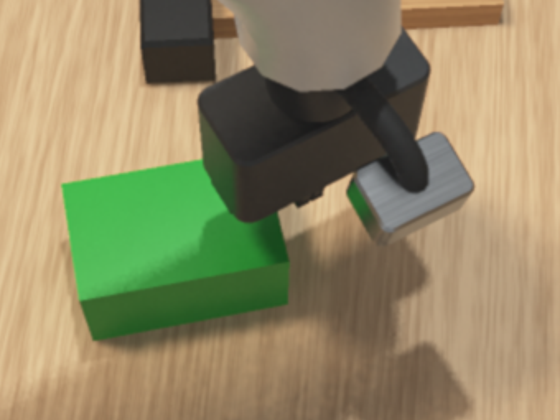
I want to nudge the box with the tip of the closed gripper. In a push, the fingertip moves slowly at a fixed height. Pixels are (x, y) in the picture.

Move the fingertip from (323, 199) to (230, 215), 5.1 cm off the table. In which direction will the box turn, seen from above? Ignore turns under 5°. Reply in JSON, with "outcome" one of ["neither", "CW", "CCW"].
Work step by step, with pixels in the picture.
In the picture, it goes mostly left.
The center of mass is at (177, 245). Projected to the push's height, it's at (174, 228).
The push's line passes through the center of mass.
Pushing left, through the center of mass, slides it with almost no turn.
Answer: {"outcome": "neither"}
